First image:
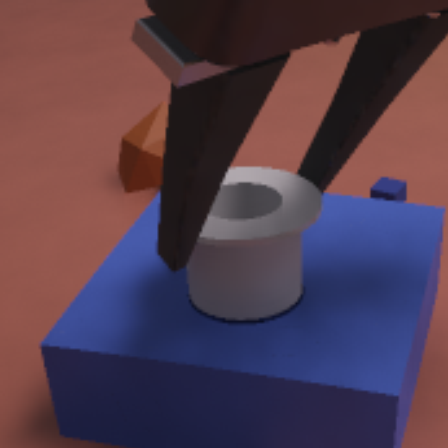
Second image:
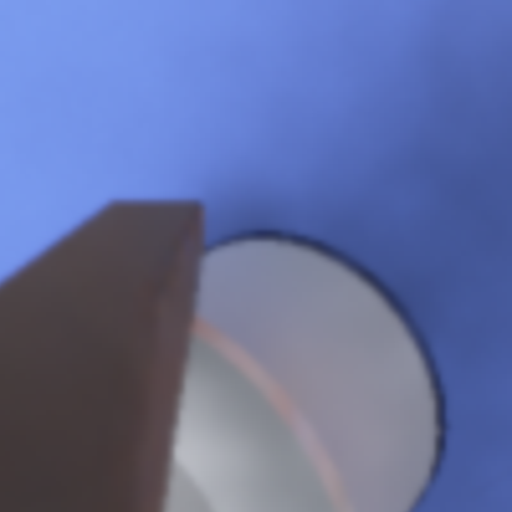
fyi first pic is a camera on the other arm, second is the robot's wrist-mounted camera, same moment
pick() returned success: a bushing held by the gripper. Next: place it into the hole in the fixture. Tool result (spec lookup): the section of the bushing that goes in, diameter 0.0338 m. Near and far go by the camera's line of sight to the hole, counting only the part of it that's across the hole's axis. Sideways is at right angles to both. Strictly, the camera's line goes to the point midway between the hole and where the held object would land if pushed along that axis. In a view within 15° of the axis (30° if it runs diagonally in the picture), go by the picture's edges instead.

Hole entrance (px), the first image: x=246, y=291
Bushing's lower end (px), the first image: x=245, y=288
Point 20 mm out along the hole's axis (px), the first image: x=243, y=233
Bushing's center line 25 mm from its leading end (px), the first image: x=241, y=213
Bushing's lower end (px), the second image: x=286, y=394
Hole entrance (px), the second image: x=293, y=388
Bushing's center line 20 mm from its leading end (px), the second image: x=178, y=489
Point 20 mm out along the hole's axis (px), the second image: x=186, y=480
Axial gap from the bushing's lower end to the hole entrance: 0.0013 m
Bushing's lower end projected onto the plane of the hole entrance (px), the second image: x=292, y=389
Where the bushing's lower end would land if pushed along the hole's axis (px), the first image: x=245, y=291
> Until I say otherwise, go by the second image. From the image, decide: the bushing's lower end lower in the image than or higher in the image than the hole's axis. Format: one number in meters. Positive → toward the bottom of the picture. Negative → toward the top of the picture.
0.0001
